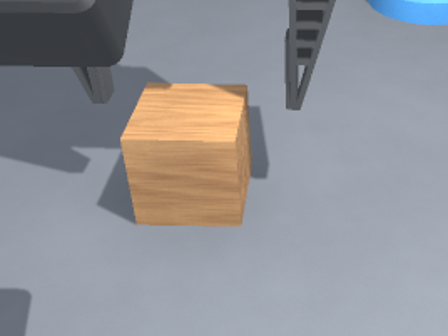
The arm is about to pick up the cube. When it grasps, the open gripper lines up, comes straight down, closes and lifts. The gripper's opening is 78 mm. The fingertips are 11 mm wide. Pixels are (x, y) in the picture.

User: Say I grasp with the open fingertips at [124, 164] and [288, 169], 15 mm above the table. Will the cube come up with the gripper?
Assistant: Yes.
